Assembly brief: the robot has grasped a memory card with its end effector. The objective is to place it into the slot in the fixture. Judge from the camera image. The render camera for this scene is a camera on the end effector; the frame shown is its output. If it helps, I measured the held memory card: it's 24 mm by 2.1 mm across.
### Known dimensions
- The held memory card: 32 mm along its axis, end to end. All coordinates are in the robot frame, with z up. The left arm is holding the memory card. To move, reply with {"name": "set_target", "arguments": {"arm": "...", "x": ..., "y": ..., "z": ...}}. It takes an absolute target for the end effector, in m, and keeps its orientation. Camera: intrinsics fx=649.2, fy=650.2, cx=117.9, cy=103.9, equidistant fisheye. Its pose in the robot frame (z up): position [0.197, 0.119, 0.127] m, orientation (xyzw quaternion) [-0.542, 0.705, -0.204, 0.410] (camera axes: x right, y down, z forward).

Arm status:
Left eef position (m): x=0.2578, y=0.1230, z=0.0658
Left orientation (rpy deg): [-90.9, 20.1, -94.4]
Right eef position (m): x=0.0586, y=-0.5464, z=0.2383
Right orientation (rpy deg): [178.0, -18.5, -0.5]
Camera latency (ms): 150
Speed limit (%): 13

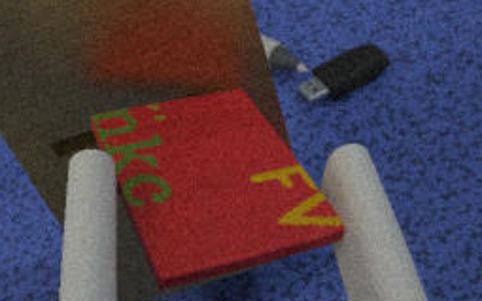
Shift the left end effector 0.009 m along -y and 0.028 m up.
{"name": "set_target", "arguments": {"arm": "left", "x": 0.2578, "y": 0.1140, "z": 0.0938}}
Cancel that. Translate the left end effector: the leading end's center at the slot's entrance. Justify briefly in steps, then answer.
Now at x=0.2578, y=0.1230, z=0.0658
Move by x=0.0025, y=0.0075, z=-0.0029
x: 0.2578 + 0.0025 = 0.2603
y: 0.1230 + 0.0075 = 0.1305
z: 0.0658 - 0.0029 = 0.0629
Final answer: {"name": "set_target", "arguments": {"arm": "left", "x": 0.2603, "y": 0.1305, "z": 0.0629}}
